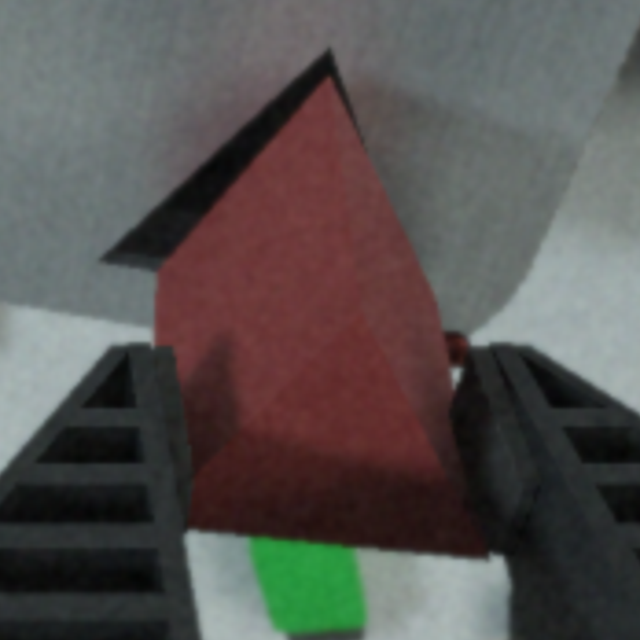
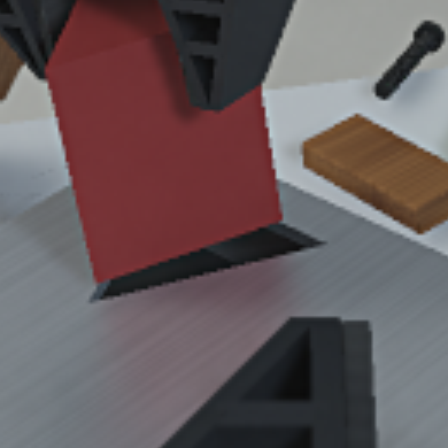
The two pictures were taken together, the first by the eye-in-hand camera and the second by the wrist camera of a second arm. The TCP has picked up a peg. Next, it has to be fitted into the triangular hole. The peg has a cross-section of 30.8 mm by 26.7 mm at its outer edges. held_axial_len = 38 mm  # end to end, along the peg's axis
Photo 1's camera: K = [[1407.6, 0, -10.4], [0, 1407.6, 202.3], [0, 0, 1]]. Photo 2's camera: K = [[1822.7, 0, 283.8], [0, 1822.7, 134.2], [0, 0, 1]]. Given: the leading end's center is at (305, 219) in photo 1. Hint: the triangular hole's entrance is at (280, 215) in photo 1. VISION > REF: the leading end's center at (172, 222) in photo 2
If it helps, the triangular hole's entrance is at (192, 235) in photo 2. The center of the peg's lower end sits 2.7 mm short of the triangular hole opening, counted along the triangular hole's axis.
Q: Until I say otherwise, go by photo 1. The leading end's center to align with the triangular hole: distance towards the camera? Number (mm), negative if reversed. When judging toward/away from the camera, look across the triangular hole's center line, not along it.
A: -1.3

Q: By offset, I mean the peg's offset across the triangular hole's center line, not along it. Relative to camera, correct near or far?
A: Far

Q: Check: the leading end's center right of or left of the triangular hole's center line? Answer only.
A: right

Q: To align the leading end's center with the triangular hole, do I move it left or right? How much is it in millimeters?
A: 2.6 mm left

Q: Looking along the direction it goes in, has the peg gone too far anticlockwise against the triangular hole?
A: Yes

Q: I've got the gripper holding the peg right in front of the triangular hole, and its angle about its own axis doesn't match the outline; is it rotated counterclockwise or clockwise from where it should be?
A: It's rotated 6° counterclockwise from where it should be.

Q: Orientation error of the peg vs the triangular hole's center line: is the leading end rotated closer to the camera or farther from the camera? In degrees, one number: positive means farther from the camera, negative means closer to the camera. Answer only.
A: 2

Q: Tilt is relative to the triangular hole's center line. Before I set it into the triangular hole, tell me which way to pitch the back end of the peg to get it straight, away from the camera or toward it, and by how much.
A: Away from the camera by 2°
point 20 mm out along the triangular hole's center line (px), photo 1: (286, 335)
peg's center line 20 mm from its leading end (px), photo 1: (316, 337)
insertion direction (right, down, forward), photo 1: [0.14, -0.59, 0.80]
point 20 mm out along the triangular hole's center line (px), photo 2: (175, 128)
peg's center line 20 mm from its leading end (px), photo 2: (150, 116)
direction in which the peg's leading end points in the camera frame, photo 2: [0.13, 0.83, 0.54]
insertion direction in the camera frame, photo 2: [0.10, 0.85, 0.52]
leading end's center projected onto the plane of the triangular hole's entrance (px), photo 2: (174, 236)
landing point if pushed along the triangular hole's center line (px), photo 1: (304, 204)

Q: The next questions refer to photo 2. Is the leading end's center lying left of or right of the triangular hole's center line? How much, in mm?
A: 2.9 mm left

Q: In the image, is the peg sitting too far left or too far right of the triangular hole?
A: Left
